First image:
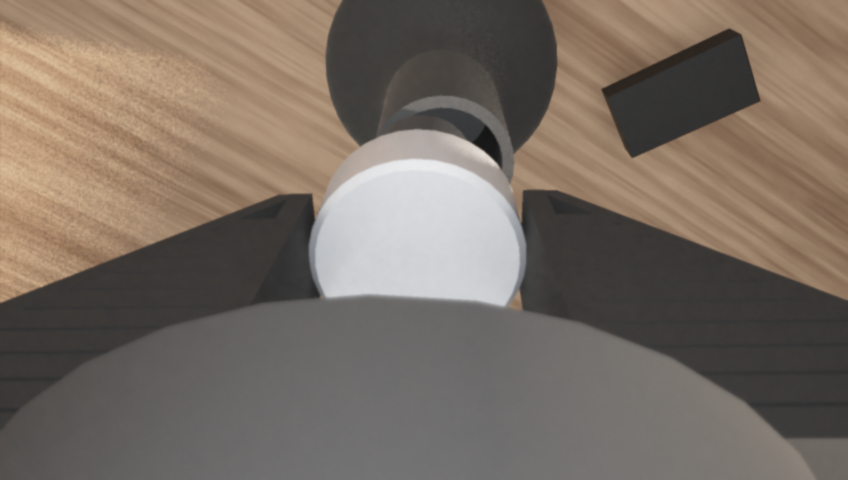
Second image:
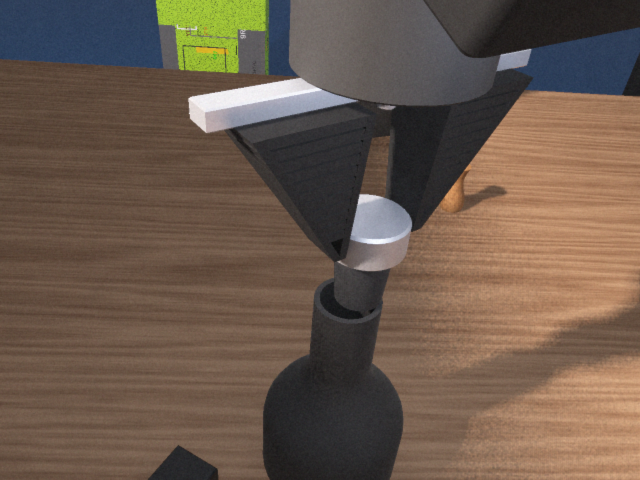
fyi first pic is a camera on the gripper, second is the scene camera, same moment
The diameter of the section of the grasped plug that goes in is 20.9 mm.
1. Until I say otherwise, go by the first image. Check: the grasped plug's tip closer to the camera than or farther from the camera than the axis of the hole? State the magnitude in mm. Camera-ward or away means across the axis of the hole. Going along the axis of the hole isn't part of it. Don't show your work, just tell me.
closer, 0.8 mm

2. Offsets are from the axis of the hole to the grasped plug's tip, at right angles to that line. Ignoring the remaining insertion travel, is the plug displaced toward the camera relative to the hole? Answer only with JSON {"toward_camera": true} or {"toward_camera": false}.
{"toward_camera": true}

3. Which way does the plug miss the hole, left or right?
left

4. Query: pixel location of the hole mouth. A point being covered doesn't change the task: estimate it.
(442, 165)

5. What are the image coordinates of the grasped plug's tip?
(422, 163)

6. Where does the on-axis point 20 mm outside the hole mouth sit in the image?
(443, 213)

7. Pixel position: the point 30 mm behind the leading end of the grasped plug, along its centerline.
(418, 243)

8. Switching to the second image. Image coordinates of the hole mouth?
(348, 298)

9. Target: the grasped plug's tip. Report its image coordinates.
(357, 294)

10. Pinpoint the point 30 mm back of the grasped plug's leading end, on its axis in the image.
(367, 229)

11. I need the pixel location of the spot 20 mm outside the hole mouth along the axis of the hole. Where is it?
(353, 257)

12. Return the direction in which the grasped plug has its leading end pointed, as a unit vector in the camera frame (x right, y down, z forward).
[-0.07, 0.80, 0.60]

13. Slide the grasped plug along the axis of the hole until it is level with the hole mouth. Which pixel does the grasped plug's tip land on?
(357, 296)

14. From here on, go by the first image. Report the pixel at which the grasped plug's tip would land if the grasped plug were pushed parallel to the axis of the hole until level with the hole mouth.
(422, 161)

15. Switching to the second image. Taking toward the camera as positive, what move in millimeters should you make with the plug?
1.8 mm

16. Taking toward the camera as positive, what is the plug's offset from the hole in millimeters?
-1.8 mm
